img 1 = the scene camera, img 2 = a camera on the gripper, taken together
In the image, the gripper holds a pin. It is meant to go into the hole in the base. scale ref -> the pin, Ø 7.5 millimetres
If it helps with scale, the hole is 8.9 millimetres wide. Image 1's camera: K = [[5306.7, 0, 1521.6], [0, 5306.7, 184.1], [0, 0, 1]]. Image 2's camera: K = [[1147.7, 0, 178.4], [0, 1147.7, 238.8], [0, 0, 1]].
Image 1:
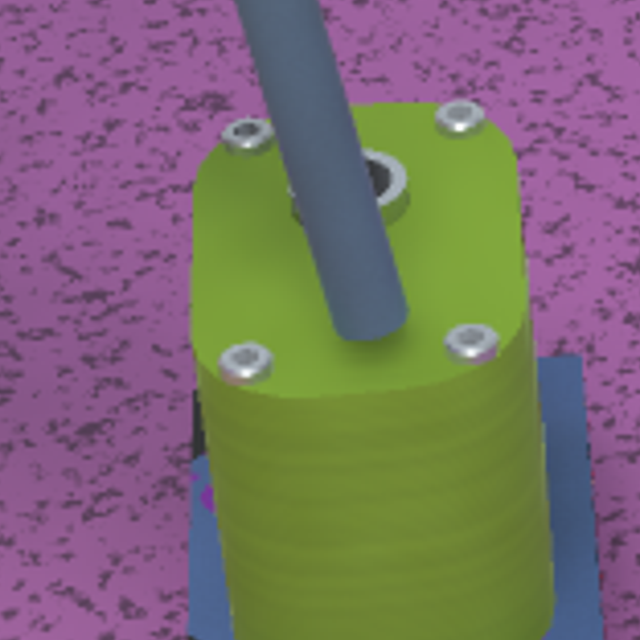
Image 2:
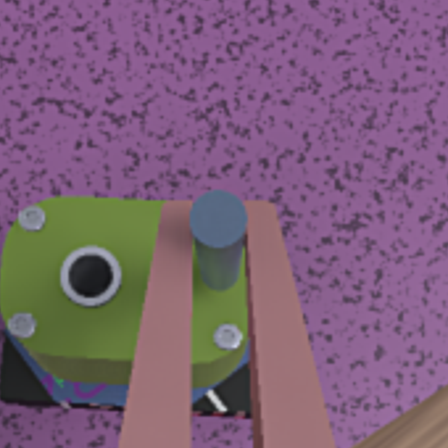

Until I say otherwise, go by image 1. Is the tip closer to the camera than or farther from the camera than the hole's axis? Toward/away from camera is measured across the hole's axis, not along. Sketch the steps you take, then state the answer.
Image 1: tip at (371, 318), hole at (348, 181)
Image 2: tip at (220, 271), hole at (90, 275)
Let g be the gap along the axis, d the offset away from image 1's camera, and s the offset to the right in image 1
s ≈ 0.7 mm
In image 1 it looks -13.6 mm out along the axis: 0.83 g + 0.56 d = -13.6
In image 2 it looks 23.9 mm across the axis (right is positive): -0.93 d + 0.36 s = 23.9
Solving: g = 0.8 mm, d = -25.4 mm
Answer: Closer
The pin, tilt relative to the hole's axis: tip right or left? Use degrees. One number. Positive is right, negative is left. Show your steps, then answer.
Tip at (371, 318)
30 mm back along its center line: (295, 65)
If it were straight, that would be at (340, 62)
The difference has a component of 45.0 px left
At about 10.8 px/mm, that's 45.0 / 10.8 = 4.2 mm
Its upper end leans asin(4.2 / 30) = 8° that way, so its tip points right
Answer: 8
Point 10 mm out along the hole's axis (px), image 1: (338, 100)
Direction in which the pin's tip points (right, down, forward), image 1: [0.12, 0.82, 0.57]
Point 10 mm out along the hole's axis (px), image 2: (86, 263)
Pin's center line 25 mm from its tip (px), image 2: (219, 259)
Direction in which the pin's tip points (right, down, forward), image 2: [0.04, 0.12, 0.99]
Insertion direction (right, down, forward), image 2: [0.01, 0.25, 0.97]
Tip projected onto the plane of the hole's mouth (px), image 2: (220, 272)
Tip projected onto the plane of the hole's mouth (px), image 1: (372, 324)
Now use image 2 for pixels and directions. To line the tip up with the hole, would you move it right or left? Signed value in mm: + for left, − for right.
25.3
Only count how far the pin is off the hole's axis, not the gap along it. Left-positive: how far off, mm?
-25.3 mm
